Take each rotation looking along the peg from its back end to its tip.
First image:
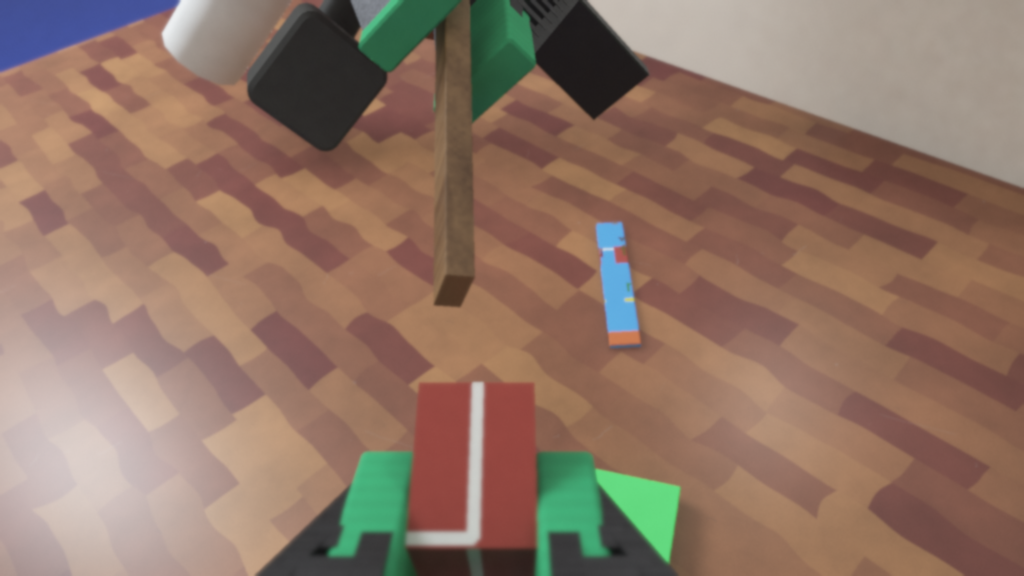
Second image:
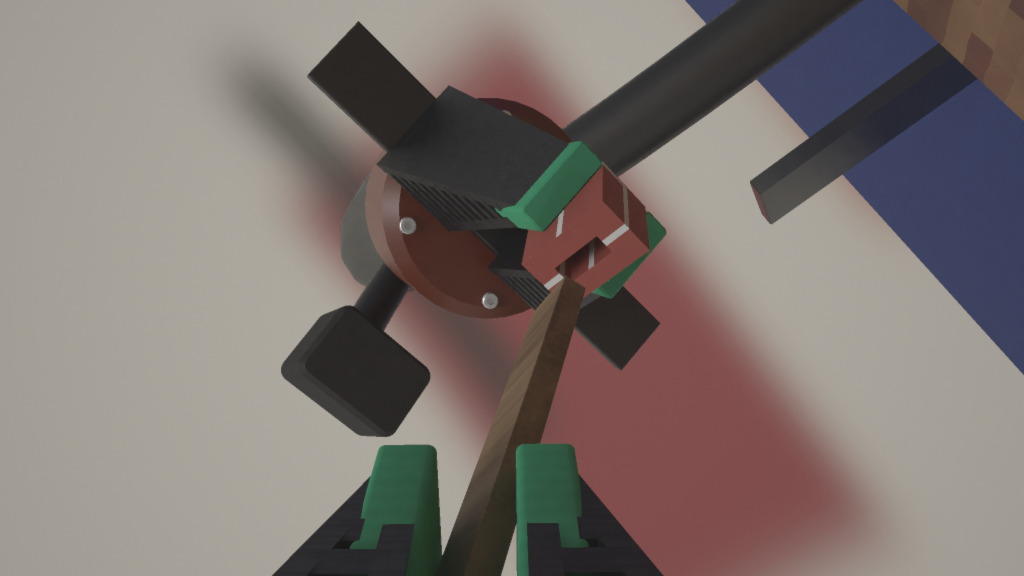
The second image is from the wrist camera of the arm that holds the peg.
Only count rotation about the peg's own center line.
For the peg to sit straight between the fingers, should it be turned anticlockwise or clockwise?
anticlockwise
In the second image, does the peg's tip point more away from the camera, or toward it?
away
